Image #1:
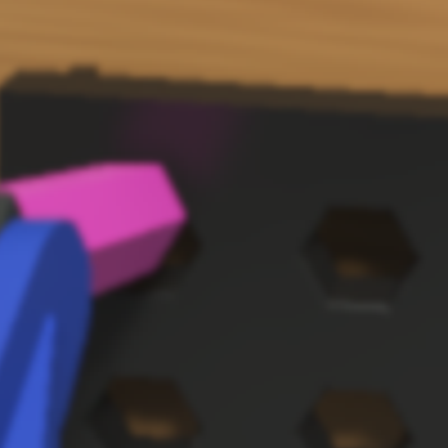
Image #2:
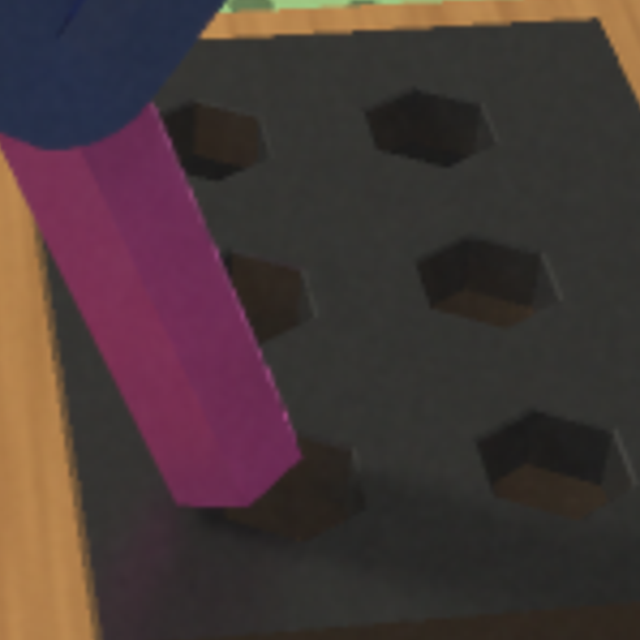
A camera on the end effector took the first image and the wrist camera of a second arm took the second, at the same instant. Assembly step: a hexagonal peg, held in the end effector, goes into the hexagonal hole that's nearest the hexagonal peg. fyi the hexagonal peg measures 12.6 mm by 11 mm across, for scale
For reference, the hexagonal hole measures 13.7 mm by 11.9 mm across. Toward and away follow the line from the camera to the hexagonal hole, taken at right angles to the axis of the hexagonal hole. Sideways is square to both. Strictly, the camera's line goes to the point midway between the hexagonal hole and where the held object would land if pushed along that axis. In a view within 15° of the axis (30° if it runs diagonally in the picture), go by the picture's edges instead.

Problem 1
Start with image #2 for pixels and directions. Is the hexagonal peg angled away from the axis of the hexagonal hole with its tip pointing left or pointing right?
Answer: right
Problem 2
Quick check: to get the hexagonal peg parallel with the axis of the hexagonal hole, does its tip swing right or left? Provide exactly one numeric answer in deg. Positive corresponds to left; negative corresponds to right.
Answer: 20
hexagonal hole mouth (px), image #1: [142, 244]
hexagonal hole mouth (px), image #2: [290, 481]
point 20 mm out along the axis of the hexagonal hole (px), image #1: [72, 338]
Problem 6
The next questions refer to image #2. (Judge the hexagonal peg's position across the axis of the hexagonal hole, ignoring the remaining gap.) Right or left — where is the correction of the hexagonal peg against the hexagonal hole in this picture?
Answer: Right
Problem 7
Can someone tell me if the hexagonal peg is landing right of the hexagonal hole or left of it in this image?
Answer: It's landing left of it.
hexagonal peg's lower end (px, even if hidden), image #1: [130, 216]
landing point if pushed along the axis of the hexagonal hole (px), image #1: [139, 204]
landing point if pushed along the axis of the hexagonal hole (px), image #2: [233, 487]
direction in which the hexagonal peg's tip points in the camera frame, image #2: [0.32, 0.66, 0.68]
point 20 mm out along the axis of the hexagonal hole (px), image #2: [304, 296]
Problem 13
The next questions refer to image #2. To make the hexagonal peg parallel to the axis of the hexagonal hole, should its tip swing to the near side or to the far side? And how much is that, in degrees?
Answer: near side, 5°
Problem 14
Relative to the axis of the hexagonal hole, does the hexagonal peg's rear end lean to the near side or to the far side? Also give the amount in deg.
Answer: near side, 5°
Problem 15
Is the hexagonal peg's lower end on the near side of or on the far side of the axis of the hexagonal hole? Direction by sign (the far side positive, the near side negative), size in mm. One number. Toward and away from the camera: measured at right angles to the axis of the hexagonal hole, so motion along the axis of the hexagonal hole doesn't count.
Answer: -1
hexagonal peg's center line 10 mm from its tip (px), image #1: [98, 226]
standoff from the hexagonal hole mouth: 3 mm
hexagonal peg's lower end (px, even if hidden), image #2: [234, 462]
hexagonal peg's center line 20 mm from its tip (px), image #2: [155, 292]
